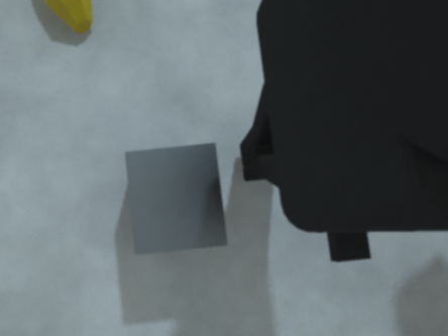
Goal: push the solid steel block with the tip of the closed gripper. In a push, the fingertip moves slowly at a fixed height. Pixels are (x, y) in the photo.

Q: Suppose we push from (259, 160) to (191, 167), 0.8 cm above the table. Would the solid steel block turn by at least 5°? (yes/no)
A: yes
